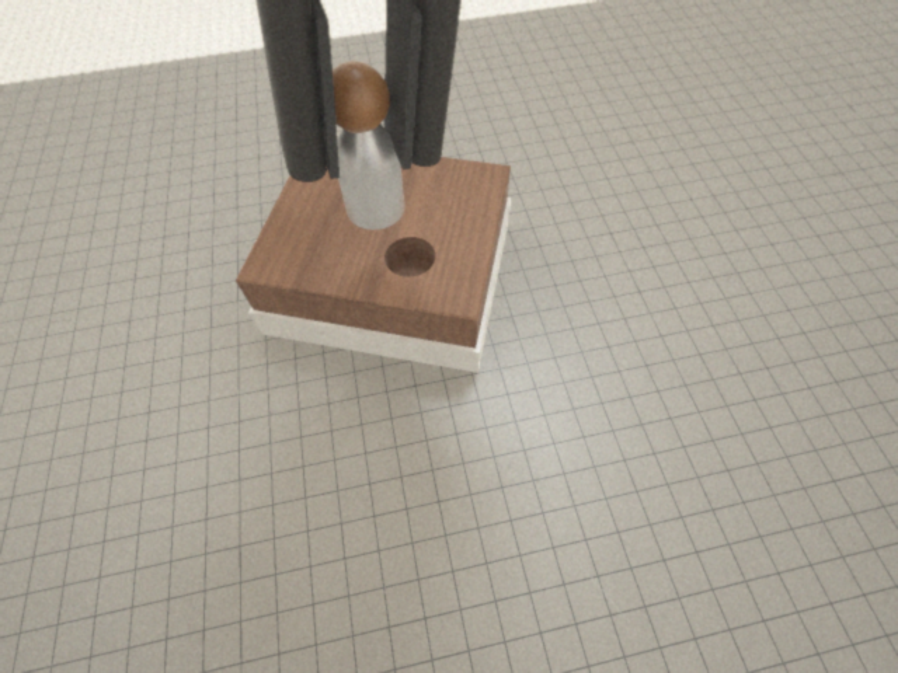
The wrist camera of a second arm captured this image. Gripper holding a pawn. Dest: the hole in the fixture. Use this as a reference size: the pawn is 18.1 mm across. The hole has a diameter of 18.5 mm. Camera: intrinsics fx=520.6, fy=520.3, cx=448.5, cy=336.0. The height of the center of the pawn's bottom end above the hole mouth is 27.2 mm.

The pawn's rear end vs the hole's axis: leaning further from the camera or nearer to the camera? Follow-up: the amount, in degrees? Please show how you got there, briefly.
If it were straight, the pawn would be seen about 45° from end-on
It's seen about 45° from end-on
Its rear end leans 45 - 45 = 0°
=> 0°
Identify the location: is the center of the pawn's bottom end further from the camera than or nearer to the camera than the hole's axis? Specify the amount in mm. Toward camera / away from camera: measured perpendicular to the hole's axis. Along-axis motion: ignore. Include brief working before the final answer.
Lower end at [375, 208], hole at [410, 256]
Gap along the axis ≈ 27.2 mm
Pushed straight in, it lands at [386, 263]
Its miss has a component of 3.6 px nearer to the camera
Scale that way ≈ 2.19 px/mm
Offset = 3.6 / 2.19 = 1.6 mm
=> 1.6 mm nearer
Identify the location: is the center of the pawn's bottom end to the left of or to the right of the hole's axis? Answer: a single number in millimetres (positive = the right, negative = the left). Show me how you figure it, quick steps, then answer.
Lower end at [375, 208], hole at [410, 256]
Gap along the axis ≈ 27.2 mm
Pushed straight in, it lands at [386, 263]
Its miss has a component of 24.2 px to the left
Scale that way ≈ 2.8 px/mm
Offset = 24.2 / 2.8 = 8.6 mm
=> -8.6
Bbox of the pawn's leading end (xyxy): [348, 188, 403, 229]
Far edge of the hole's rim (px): [406, 237]
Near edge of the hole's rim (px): [413, 276]
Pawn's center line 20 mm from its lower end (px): [366, 157]
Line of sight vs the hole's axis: 40°
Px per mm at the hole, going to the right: 2.8
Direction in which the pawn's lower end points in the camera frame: [0.00, 0.50, 0.86]
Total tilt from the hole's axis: 1°
